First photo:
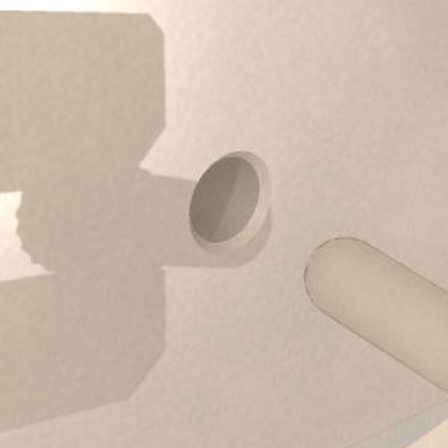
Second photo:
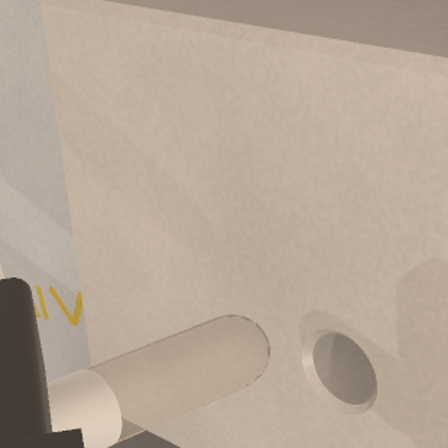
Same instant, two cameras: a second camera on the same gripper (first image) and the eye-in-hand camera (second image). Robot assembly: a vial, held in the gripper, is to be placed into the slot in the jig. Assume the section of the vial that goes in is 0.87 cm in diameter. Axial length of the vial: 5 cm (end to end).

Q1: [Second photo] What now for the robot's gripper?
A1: Swing the vial's back end 6 deg toward the bottom of the picture and 3 deg away from the viewer, pivoting on its tip. Shift the vial 7.9 mm toward the bottom of the picture and 0.9 mm toward the viewer. Then push it straight in.
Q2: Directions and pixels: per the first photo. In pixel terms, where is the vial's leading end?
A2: (316, 260)
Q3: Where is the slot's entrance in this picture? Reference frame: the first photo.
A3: (231, 203)
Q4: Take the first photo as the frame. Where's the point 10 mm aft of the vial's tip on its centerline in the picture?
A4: (386, 304)
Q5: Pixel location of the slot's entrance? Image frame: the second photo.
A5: (338, 372)
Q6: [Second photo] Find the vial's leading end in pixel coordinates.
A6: (257, 341)
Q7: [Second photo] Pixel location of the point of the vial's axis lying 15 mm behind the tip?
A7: (160, 381)
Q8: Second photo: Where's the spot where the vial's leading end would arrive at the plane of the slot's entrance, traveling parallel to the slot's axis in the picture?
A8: (297, 318)
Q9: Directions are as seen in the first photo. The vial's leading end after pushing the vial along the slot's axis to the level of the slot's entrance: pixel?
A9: (271, 237)
